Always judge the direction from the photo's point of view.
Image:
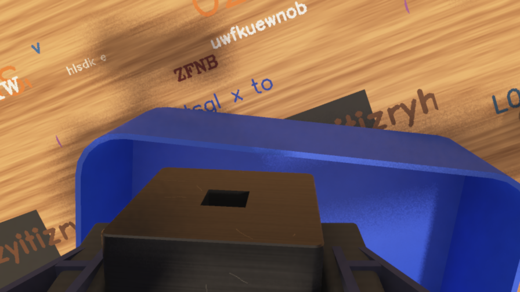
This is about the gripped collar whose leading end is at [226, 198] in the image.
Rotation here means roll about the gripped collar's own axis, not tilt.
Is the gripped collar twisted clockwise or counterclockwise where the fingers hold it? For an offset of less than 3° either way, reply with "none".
clockwise
